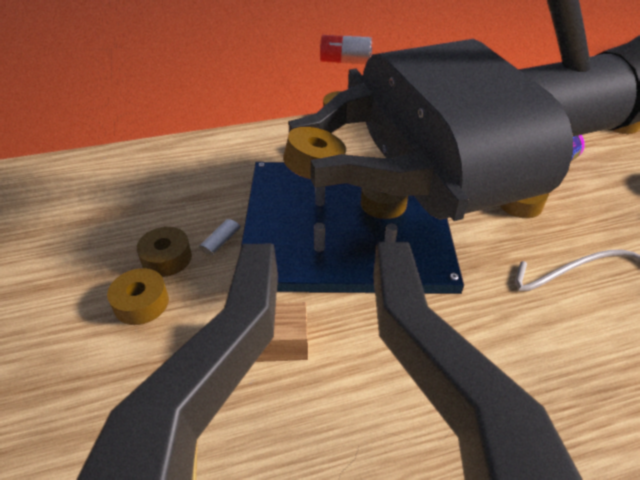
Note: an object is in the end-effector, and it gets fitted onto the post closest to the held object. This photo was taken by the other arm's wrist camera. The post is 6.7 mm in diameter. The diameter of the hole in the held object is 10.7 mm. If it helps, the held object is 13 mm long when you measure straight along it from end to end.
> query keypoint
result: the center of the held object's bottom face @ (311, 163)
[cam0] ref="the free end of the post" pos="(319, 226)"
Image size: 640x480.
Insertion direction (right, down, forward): [-0.01, 0.71, 0.70]
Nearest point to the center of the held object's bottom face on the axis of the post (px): (319, 164)
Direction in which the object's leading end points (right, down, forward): [-0.25, 0.75, 0.61]

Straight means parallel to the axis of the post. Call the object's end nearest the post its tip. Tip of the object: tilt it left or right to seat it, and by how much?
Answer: Right by 14°

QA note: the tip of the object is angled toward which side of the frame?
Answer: Left
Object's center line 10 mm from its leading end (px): (315, 147)
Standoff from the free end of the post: 46 mm

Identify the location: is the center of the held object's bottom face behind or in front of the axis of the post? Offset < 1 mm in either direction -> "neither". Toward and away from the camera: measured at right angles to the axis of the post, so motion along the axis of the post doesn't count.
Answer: neither
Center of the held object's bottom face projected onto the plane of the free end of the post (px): (312, 225)
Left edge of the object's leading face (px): (282, 157)

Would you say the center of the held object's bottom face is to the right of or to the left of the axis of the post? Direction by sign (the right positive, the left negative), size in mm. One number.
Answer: -4

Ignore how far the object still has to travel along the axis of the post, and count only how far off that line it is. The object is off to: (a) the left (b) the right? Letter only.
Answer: a
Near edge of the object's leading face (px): (312, 179)
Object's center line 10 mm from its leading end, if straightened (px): (311, 148)
